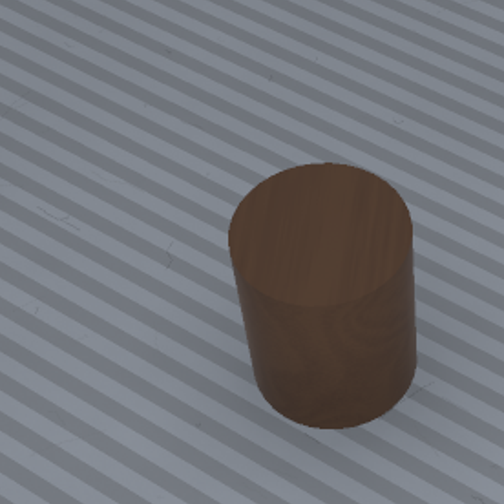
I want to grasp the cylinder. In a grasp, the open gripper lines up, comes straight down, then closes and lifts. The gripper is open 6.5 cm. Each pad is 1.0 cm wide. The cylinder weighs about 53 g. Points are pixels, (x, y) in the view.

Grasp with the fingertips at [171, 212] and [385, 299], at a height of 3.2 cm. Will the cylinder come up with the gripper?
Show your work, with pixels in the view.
Way in: a finger hits the cylinder at [409, 239].
Answer: No.
